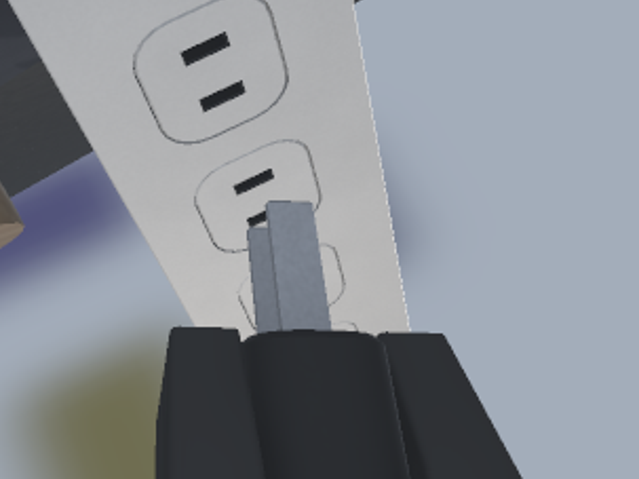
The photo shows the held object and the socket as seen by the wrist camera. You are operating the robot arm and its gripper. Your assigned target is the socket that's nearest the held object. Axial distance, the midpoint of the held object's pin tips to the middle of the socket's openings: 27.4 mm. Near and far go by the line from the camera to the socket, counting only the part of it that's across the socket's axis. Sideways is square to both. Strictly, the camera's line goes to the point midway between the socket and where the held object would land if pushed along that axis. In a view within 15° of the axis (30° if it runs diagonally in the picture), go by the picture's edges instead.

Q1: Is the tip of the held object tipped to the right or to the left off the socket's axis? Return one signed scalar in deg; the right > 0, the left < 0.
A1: 23
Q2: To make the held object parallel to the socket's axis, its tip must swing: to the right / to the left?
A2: Left
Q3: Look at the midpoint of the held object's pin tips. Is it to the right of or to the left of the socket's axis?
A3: Left
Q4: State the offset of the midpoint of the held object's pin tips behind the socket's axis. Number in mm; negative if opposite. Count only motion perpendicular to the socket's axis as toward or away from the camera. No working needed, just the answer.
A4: 2.9
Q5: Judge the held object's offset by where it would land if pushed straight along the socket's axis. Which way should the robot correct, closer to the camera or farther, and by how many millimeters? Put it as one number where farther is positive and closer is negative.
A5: -2.9 mm
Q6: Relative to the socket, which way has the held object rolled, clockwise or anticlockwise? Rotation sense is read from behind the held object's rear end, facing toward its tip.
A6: Clockwise
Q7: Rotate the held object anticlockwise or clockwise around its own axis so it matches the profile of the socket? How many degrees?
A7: Anticlockwise, 20°
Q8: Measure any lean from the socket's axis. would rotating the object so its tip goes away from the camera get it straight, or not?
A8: yes
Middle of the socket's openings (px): [214, 73]
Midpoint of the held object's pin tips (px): [277, 215]
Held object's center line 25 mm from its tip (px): [302, 414]
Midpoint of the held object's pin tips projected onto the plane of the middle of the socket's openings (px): [206, 90]
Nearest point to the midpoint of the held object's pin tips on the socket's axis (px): [287, 196]
